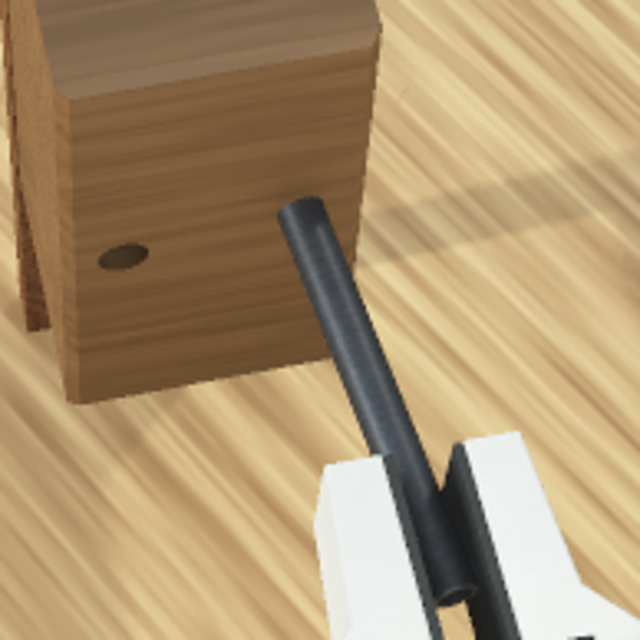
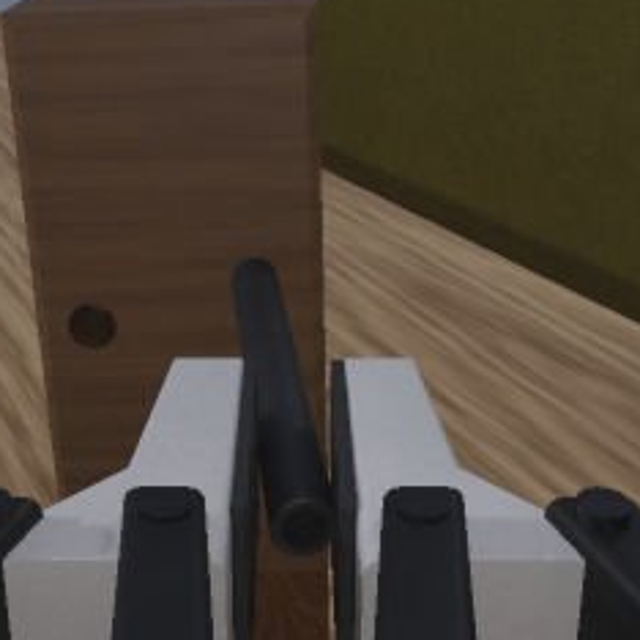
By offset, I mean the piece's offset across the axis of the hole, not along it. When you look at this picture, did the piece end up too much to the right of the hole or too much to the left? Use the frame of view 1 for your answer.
right
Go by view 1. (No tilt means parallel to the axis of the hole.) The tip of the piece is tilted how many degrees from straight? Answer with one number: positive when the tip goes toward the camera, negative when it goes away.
+3.5°
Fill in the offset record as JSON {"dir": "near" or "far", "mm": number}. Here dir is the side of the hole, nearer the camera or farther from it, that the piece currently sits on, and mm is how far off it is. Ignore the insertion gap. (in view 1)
{"dir": "near", "mm": 4}
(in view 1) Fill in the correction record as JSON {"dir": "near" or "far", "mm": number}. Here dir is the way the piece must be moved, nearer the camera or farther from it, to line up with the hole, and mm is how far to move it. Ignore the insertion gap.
{"dir": "far", "mm": 4}
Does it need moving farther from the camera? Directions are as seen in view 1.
Yes.
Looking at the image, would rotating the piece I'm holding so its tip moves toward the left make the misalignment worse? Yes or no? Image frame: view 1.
Yes
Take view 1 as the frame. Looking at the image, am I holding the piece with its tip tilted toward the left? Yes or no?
Yes
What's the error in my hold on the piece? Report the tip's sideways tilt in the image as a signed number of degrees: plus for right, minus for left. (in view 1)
-6.3°
